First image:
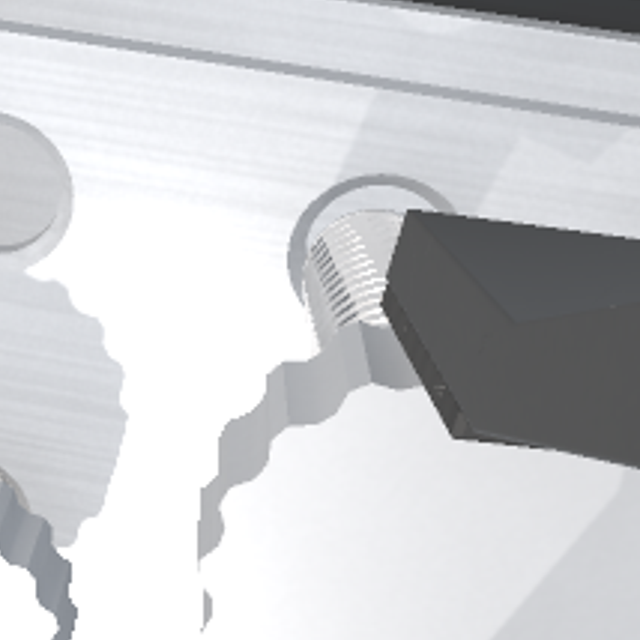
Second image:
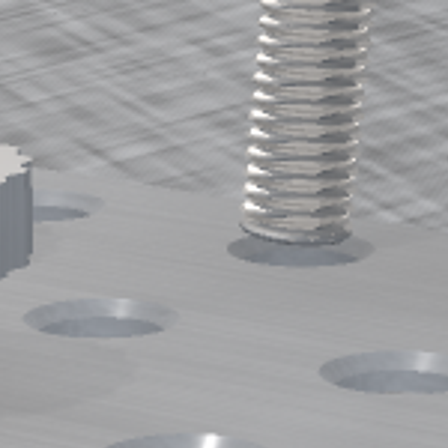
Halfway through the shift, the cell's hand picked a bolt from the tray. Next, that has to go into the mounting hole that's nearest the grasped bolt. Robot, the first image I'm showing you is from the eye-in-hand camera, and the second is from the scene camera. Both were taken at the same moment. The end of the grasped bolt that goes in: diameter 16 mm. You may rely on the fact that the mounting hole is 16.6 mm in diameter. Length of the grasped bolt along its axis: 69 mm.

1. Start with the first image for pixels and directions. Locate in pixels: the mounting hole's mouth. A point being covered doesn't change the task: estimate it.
[377, 259]
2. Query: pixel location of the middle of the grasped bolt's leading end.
[371, 271]
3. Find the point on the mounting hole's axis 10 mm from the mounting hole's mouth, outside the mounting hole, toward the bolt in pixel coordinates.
[378, 293]
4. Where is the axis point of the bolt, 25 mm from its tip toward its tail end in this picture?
[393, 361]
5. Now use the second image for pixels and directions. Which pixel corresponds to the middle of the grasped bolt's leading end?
[294, 231]
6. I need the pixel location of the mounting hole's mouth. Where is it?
[301, 248]
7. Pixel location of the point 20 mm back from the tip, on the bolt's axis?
[309, 88]
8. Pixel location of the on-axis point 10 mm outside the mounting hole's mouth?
[302, 177]
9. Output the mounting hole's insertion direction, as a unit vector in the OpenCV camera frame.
[0.01, 0.93, 0.37]
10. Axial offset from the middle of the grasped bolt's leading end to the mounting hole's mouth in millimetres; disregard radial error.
2 mm
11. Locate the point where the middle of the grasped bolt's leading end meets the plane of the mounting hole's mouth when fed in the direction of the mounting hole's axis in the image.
[294, 249]
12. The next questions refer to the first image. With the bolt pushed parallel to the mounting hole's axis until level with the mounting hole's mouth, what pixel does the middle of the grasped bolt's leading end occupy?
[371, 263]
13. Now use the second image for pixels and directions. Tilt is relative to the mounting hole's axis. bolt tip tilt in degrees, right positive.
-5
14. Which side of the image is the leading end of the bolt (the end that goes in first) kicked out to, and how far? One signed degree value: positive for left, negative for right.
5°
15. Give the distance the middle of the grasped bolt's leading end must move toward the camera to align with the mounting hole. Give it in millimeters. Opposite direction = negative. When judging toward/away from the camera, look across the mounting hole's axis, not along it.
0
